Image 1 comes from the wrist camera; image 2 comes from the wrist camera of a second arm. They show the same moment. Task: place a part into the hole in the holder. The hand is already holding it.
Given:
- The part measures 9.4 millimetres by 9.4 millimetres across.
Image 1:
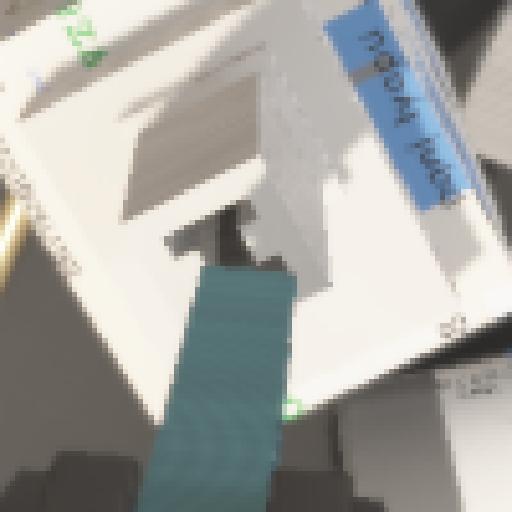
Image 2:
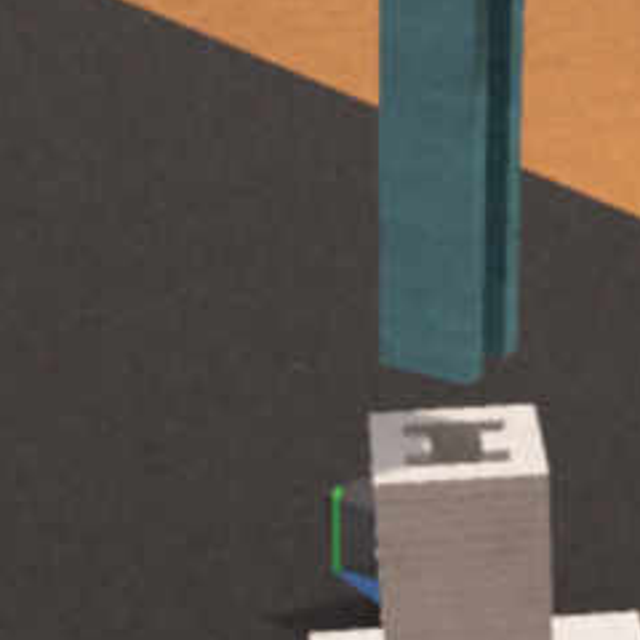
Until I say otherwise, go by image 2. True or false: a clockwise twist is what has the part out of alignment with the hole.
True

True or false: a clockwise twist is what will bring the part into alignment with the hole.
False

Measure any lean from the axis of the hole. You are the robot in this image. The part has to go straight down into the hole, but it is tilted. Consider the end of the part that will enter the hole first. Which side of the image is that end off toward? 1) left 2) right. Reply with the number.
1

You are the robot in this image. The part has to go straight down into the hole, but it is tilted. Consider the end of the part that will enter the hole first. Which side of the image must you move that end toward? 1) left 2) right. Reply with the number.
2

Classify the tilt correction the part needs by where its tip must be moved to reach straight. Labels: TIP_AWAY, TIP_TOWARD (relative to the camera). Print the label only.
TIP_TOWARD

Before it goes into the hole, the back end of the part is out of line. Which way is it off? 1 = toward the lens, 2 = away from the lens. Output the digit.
1

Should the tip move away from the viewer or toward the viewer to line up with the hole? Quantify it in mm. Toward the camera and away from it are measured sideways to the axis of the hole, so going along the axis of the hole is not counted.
3.9 mm toward

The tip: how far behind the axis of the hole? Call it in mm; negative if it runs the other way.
3.9
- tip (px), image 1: (246, 314)
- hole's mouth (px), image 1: (226, 256)
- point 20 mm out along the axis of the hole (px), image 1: (223, 332)
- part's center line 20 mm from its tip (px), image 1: (231, 395)
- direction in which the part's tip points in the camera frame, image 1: [-0.03, -0.41, 0.91]
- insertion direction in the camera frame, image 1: [-0.09, -0.42, 0.90]
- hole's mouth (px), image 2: (456, 442)
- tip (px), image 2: (448, 355)
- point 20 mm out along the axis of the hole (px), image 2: (447, 241)
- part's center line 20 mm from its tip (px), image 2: (450, 153)
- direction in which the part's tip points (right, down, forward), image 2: [-0.06, 0.88, 0.48]
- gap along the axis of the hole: 7.2 mm
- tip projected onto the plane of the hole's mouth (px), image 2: (452, 426)
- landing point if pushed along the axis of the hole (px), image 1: (246, 287)
